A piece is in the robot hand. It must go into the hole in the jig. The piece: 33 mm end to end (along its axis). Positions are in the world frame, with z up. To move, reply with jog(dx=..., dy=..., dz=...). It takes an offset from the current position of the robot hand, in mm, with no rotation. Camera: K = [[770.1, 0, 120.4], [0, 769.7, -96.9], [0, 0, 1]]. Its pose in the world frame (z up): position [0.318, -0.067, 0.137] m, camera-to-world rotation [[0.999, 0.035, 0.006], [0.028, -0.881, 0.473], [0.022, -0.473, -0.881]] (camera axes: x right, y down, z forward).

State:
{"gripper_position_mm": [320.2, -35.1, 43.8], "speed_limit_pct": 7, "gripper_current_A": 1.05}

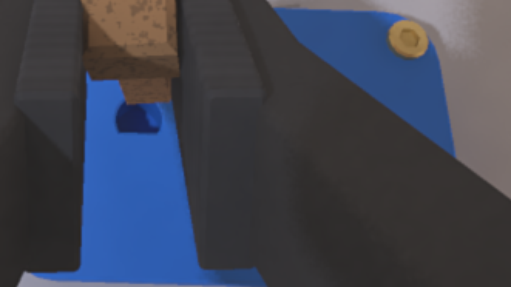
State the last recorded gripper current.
1.05 A
